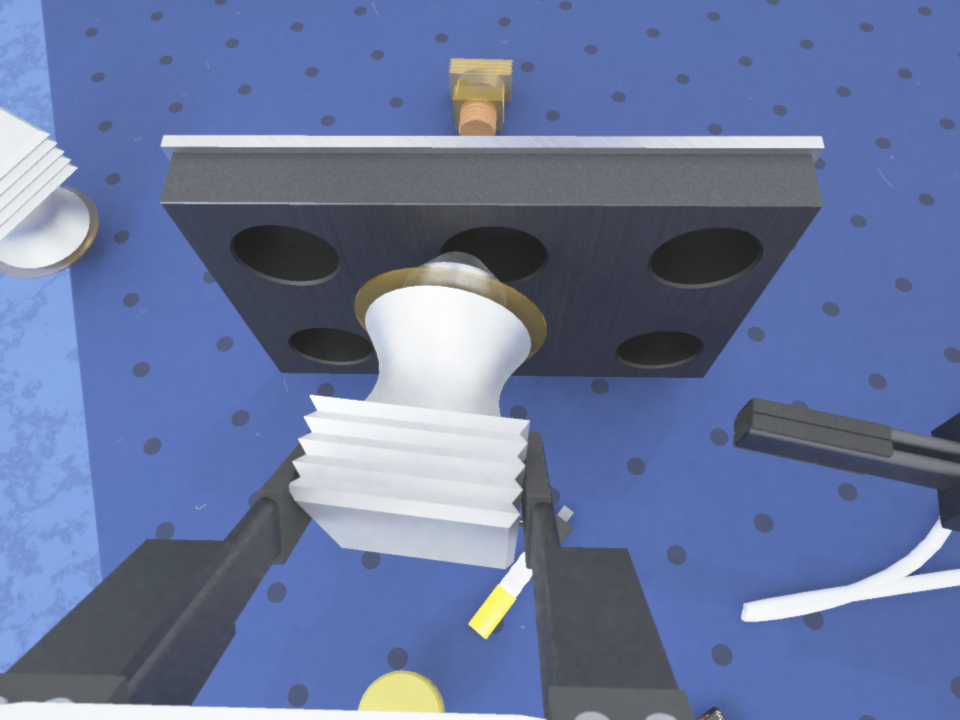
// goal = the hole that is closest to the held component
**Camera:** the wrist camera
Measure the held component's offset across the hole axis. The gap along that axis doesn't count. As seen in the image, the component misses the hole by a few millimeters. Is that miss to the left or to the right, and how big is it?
To the left, 10.5 mm
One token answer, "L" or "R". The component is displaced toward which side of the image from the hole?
L
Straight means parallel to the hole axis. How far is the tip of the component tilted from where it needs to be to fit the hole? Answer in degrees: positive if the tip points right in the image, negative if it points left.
+6°
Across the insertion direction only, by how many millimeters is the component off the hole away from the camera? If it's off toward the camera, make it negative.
-3.2 mm
